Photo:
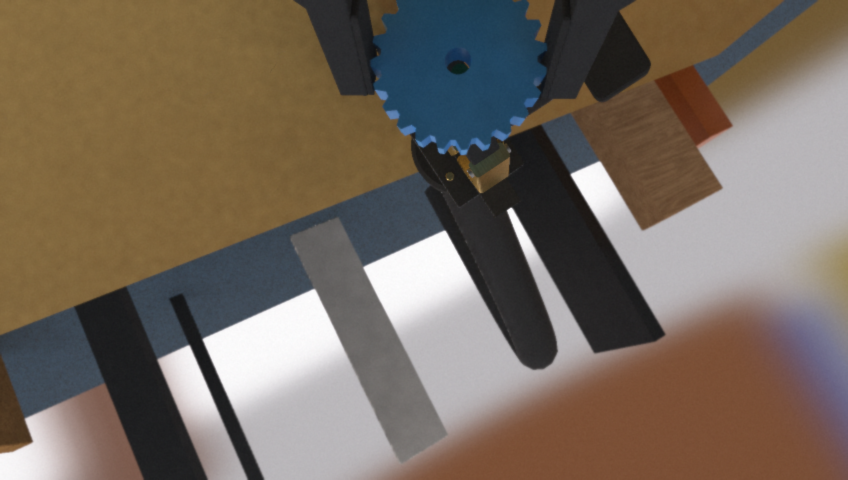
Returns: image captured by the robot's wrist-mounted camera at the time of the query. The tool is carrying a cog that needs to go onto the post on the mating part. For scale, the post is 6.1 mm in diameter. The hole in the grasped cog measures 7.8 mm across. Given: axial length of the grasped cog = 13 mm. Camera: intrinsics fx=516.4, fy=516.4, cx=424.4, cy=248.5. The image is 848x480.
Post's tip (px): (460, 72)
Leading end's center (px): (457, 72)
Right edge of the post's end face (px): (469, 72)
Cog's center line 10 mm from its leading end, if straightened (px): (458, 63)
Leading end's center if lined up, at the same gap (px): (460, 69)
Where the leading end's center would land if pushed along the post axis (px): (457, 75)
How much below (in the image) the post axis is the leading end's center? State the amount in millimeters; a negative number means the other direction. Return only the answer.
0.9
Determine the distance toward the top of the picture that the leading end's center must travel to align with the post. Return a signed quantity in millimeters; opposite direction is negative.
0.9
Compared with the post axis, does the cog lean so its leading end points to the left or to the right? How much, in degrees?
0°
